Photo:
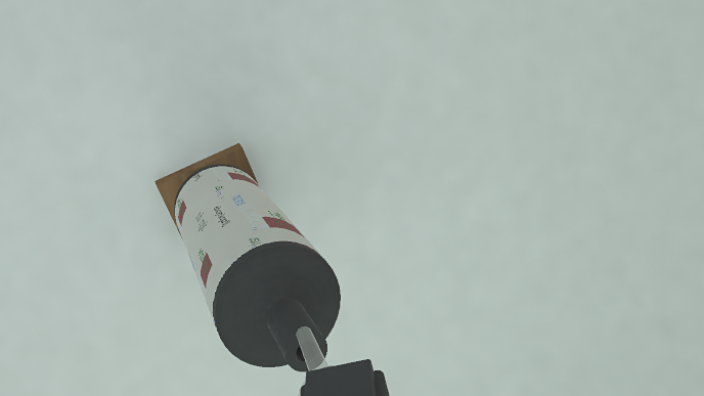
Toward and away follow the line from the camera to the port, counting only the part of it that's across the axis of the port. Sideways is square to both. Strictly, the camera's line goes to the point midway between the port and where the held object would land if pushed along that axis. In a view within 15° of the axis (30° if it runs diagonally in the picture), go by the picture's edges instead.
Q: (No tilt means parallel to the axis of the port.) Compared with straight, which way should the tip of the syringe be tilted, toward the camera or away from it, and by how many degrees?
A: Away from the camera, 5.2°
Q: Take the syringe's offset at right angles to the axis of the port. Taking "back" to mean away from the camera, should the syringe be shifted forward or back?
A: back
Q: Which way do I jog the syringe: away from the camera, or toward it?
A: away
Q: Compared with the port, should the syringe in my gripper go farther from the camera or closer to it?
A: It should go farther from the camera.
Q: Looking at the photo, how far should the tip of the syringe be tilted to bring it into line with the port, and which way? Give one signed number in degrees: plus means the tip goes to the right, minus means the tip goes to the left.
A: -5.7°
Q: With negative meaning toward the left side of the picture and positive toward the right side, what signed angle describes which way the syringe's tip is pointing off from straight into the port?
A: +5.7°
